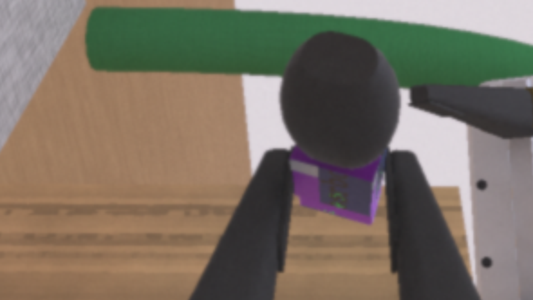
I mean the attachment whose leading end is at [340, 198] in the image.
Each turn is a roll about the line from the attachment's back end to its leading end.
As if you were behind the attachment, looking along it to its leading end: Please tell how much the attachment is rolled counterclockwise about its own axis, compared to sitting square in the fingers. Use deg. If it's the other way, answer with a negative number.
-15.9
